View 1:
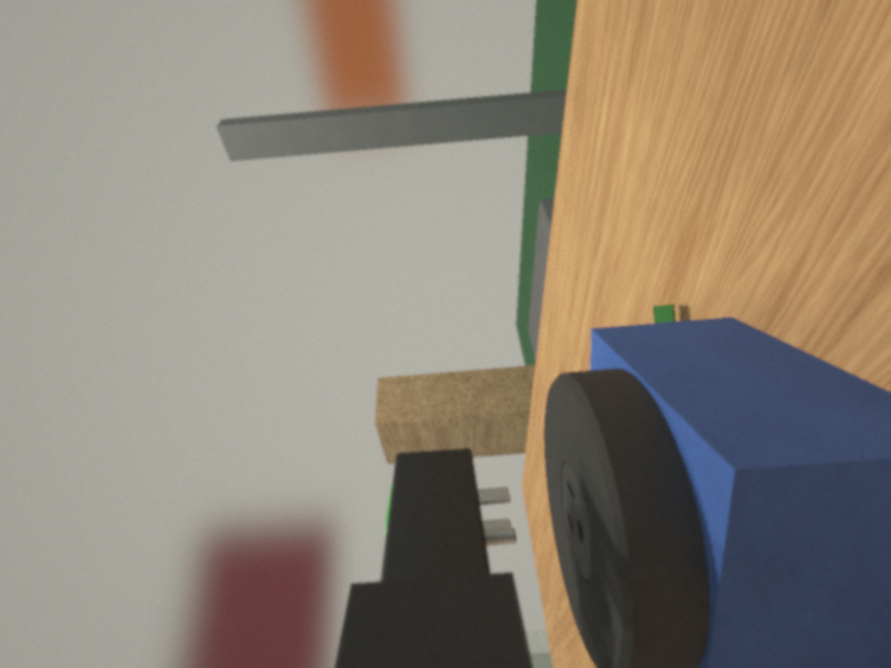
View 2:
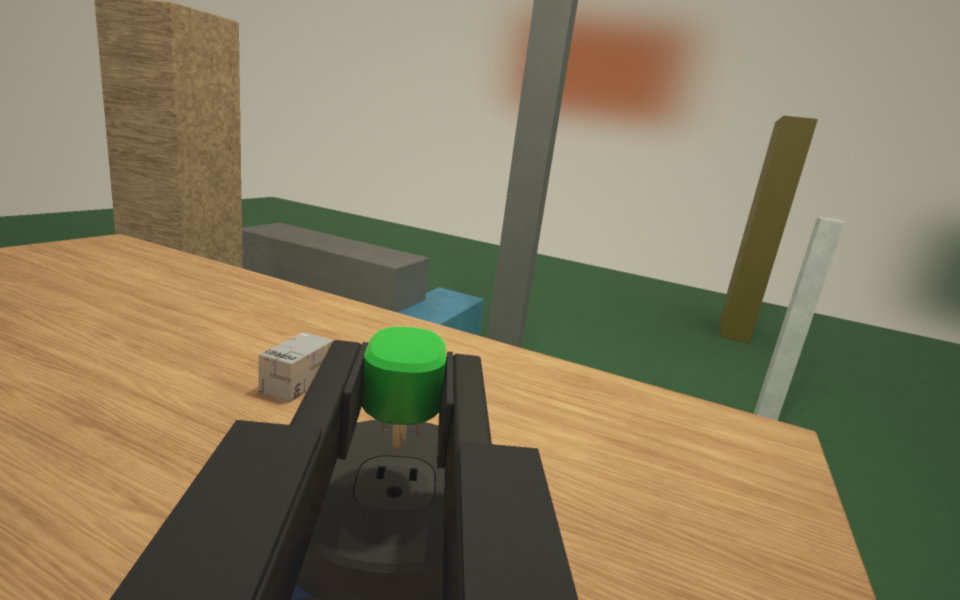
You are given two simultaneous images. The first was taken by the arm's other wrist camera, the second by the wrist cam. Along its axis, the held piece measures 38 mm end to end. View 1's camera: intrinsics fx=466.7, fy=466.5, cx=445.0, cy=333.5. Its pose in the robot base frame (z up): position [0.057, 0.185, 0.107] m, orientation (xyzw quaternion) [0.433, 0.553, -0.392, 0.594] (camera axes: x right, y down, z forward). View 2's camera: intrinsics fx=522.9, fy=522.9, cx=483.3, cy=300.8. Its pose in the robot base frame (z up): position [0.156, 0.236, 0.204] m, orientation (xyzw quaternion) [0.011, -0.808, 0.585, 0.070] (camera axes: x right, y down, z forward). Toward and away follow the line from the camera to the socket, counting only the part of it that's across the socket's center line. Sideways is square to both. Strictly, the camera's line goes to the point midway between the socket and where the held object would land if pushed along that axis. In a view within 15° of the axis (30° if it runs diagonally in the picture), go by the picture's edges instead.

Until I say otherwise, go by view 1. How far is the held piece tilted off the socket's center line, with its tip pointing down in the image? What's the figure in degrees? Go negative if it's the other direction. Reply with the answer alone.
0
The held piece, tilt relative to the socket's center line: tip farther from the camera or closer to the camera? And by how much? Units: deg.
0°
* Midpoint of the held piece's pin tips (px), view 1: [512, 521]
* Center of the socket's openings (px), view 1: [574, 517]
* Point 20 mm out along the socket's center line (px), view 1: [511, 522]
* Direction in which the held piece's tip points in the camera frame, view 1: [1.00, -0.09, -0.01]
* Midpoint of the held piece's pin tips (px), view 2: [399, 437]
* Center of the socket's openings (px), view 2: [395, 481]
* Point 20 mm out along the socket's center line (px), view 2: [399, 436]
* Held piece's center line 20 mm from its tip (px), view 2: [403, 389]
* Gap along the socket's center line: 20 mm
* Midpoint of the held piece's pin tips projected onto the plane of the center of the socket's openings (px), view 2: [396, 481]
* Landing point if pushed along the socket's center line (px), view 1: [574, 516]
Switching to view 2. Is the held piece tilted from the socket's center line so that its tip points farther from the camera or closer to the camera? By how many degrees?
0°
